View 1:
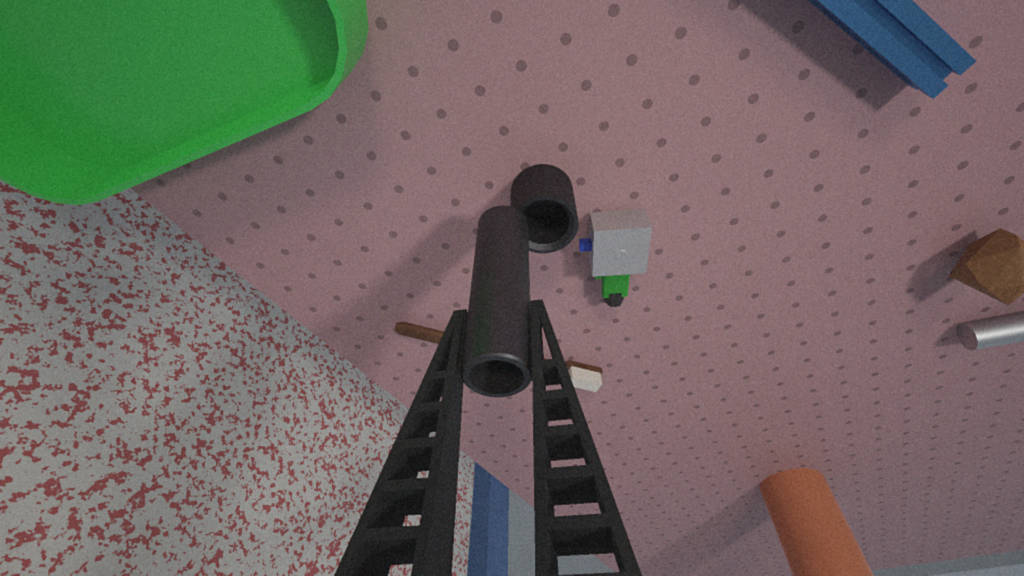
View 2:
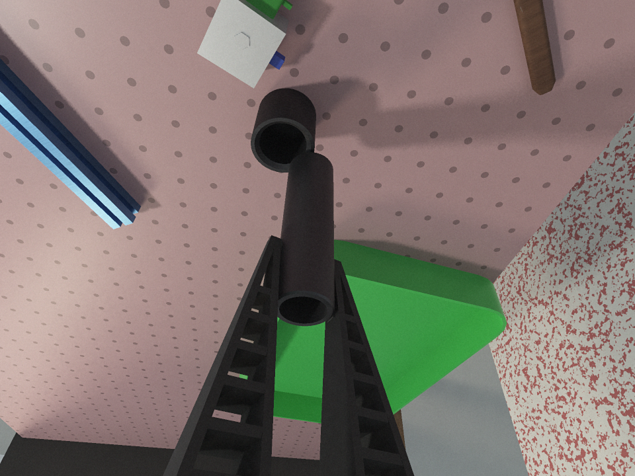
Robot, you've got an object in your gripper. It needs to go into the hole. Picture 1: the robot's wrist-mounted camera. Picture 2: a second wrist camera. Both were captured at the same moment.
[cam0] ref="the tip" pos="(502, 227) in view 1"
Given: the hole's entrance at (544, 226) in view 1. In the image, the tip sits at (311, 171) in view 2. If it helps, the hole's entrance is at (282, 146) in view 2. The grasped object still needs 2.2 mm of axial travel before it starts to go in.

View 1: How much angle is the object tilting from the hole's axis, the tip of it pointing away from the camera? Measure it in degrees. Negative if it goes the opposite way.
0
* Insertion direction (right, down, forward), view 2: [0.02, -0.72, 0.69]
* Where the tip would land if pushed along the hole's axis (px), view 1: (503, 224)
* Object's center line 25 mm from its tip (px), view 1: (501, 264)
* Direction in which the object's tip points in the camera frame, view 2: [0.02, -0.72, 0.69]
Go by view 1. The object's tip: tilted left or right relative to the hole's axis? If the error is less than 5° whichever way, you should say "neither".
neither
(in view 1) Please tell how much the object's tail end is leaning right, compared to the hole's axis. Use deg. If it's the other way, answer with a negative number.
0
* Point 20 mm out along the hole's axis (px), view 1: (546, 254)
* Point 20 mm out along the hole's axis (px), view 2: (278, 173)
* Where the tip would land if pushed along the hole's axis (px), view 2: (311, 168)
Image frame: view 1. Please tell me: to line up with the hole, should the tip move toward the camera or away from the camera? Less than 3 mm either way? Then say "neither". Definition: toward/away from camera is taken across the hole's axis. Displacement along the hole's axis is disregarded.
neither
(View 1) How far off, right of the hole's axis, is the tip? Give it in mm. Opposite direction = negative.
-17.6
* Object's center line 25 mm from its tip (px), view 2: (309, 205)
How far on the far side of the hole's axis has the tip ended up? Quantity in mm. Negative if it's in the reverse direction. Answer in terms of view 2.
10.3
